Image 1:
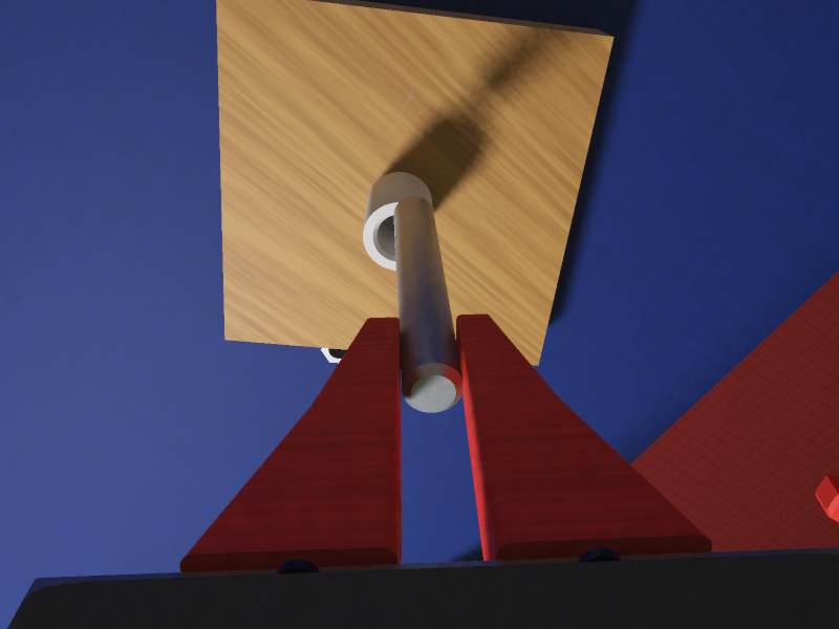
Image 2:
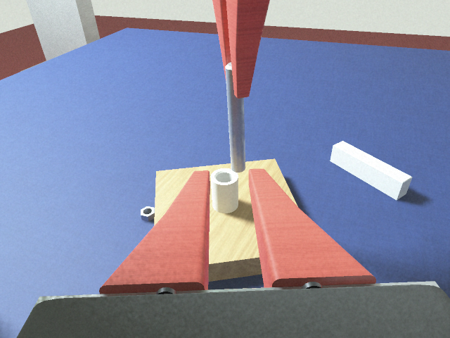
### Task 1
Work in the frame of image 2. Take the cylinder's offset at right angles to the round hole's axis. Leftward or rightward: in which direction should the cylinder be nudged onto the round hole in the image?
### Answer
Leftward
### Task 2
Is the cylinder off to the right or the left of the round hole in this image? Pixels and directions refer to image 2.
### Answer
The right
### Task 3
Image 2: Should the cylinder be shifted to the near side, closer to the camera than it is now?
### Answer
No
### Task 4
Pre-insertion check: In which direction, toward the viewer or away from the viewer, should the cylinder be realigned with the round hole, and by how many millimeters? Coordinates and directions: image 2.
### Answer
Away from the viewer, 1.3 mm
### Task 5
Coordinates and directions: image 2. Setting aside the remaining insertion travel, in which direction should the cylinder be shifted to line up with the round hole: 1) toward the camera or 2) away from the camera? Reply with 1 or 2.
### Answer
2
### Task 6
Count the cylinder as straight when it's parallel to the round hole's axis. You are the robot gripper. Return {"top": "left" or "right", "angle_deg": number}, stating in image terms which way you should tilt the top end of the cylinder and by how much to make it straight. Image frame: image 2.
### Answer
{"top": "right", "angle_deg": 2}
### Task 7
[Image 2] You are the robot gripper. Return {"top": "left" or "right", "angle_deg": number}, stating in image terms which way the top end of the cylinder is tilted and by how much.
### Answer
{"top": "left", "angle_deg": 2}
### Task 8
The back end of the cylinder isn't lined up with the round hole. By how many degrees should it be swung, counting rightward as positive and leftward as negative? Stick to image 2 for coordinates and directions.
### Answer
+2°
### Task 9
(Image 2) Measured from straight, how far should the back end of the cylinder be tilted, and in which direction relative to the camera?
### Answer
2°, away from the camera
